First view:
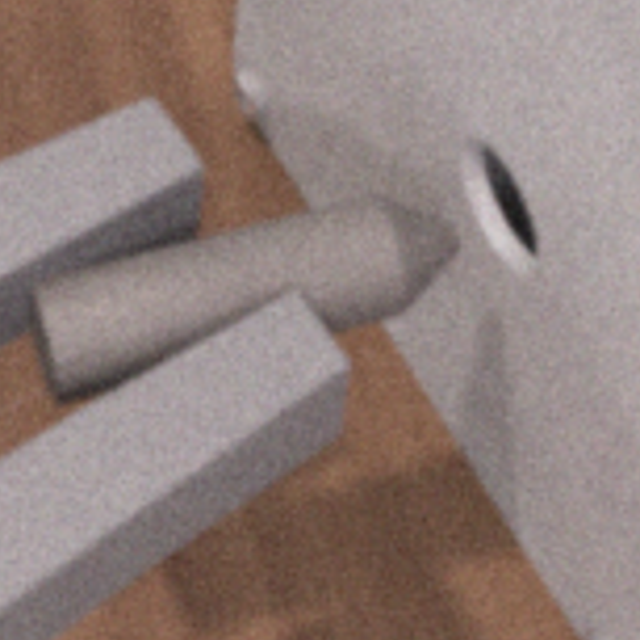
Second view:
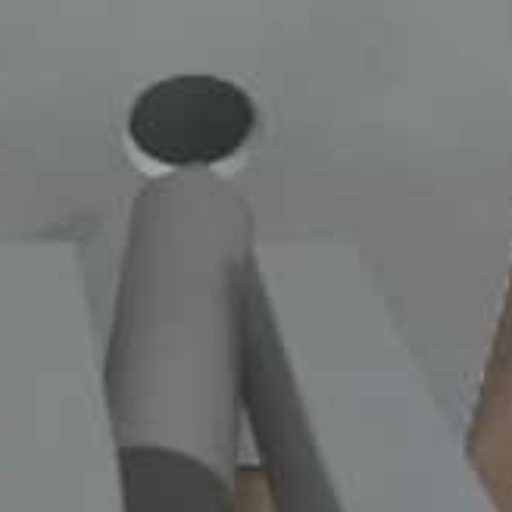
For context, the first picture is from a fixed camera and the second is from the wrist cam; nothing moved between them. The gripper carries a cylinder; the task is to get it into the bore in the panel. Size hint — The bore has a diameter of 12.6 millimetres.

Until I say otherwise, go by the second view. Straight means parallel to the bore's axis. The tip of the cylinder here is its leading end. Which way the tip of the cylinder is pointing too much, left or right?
It points too much to the right.

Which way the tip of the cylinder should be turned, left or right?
It should be turned to the left.

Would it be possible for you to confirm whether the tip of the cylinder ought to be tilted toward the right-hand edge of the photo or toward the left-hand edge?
It ought to be tilted toward the left-hand edge.

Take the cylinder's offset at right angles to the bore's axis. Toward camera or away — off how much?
1.6 mm away from the camera.
